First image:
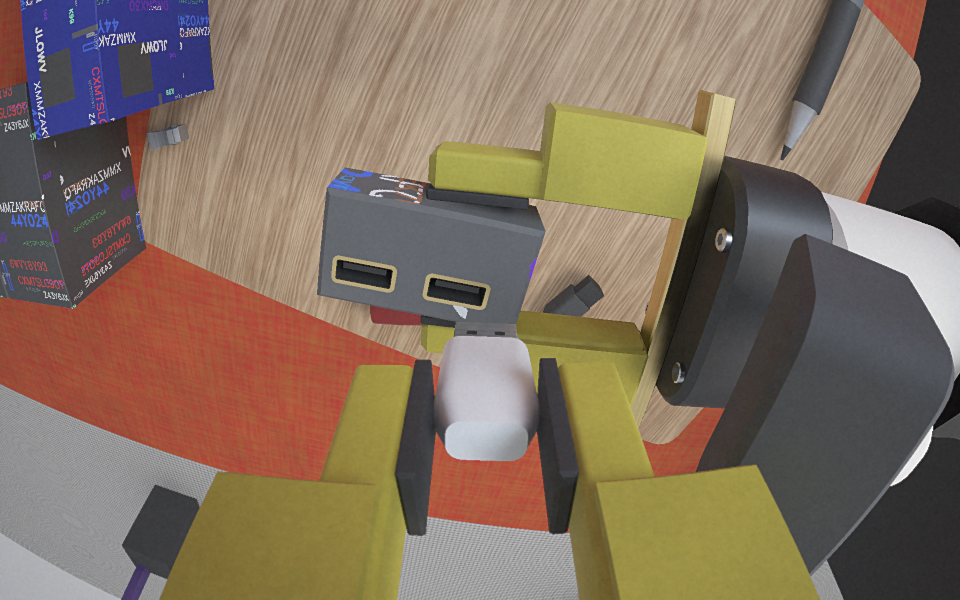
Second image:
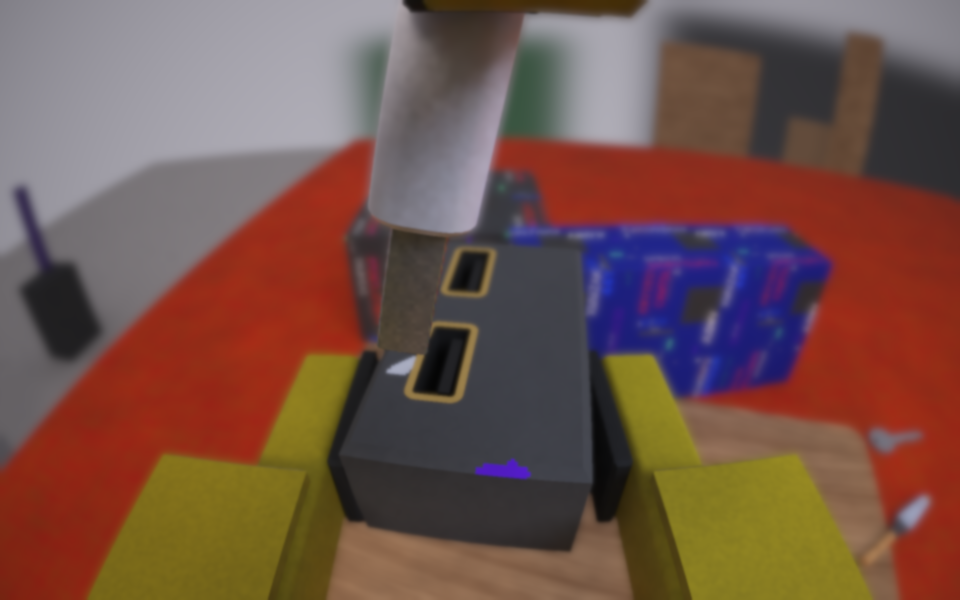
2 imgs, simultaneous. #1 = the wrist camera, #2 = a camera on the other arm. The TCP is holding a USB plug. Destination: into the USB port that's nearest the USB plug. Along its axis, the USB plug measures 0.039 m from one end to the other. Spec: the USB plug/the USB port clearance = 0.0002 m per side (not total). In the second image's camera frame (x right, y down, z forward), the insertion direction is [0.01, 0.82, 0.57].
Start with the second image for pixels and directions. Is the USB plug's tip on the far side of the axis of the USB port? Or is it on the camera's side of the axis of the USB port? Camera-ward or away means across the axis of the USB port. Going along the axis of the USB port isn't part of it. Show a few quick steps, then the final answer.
The second image: leading end at (405,314), USB port at (443,358)
The first image: leading end at (485,332), USB port at (456,292)
Let g be the gap along the axis, d the offset away from the second image's camera, and s the offset to the right in the second image
s ≈ -3.6 mm
In the second image it looks 4.5 mm out along the axis: 0.75 g + 0.66 d + 0.03 s = 4.5
In the first image it looks 6.1 mm across the axis (right is positive): -0.99 d - 0.12 s = 6.1
Solving: g = 11.2 mm, d = -5.7 mm
So: Camera's side
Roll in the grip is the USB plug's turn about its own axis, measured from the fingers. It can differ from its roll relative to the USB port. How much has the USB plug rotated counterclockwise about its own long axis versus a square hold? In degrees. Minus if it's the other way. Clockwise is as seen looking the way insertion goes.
-3
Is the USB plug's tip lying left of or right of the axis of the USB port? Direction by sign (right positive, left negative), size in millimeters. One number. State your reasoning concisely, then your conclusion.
Leading end at (405,314), USB port at (443,358)
Gap along the axis ≈ 11.2 mm
Pushed straight in, it lands at (416,395)
Its miss has a component of 30.8 px left
Scale that way ≈ 8.65 px/mm
Offset = 30.8 / 8.65 = 3.6 mm
So: -3.6
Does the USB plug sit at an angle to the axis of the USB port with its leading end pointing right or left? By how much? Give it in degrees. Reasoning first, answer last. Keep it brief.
Leading end at (405,314)
20 mm back along its center line: (440,107)
If it were straight, that would be at (384,106)
The difference has a component of 56.5 px right
At about 12.79 px/mm, that's 56.5 / 12.79 = 4.4 mm
Its rear end leans asin(4.4 / 20) = 13° that way, so its leading end points left
So: Left, 13 degrees
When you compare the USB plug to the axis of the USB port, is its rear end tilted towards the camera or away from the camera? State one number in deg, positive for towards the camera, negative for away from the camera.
-1
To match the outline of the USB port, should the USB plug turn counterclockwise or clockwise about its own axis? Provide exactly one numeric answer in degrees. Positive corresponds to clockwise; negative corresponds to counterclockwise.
+11
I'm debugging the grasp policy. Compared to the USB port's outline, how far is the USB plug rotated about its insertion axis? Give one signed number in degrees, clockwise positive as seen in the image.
-11°
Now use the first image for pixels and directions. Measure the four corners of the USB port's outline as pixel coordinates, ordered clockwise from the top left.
(430,276), (486,287), (481,306), (426,296)
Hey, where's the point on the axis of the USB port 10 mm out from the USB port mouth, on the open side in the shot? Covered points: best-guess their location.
(455,316)
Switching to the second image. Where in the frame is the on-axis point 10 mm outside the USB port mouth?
(438,289)
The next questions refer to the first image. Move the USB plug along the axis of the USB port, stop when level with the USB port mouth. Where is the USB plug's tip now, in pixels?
(483,304)
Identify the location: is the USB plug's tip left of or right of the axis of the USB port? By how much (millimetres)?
Right, 5.9 mm
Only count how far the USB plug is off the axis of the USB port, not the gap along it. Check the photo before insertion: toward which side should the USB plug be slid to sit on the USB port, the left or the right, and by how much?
The left, 5.9 mm
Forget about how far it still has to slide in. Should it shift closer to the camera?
Yes
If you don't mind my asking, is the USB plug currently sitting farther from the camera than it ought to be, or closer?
farther
